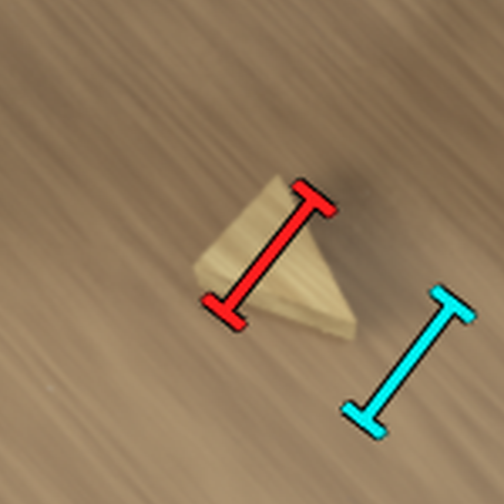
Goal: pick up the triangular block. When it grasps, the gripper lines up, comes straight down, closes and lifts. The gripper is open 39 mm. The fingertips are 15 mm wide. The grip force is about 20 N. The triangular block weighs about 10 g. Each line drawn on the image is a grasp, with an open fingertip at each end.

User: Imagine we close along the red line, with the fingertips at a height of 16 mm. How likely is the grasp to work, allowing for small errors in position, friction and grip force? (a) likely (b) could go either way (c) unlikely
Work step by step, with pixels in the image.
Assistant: Open fingertips: (223, 312) and (314, 198)
Way in: clear.
The fingers overlap it by 8 mm from their tips.
Width at the pads: 29 mm
Once gripped, the pads press on it about 20° from head-on.
Weight: about 10 g
Center of mass: (276, 264), 3 mm horizontally from the middle of where it's gripped
The pads can hold that.
Answer: a
